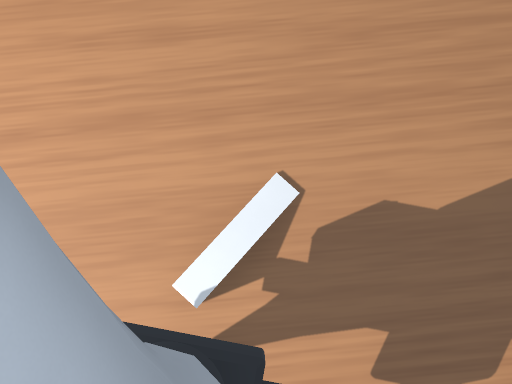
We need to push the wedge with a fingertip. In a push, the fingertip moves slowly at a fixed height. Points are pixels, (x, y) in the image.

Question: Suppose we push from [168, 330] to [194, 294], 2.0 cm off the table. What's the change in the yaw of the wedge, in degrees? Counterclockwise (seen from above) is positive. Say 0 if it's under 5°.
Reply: 0
